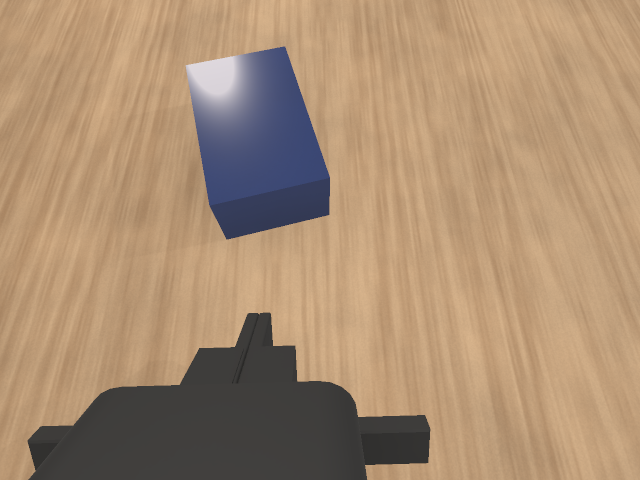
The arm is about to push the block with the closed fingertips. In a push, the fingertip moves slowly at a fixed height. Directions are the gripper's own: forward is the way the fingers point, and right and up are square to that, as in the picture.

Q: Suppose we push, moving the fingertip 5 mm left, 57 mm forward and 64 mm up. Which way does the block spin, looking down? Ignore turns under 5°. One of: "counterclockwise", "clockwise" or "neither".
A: neither

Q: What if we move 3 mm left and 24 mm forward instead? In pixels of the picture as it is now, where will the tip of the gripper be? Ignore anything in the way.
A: (261, 312)

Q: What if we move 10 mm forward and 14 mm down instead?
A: (266, 356)

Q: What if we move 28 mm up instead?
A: (256, 273)

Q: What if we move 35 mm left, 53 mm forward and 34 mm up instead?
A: (202, 226)
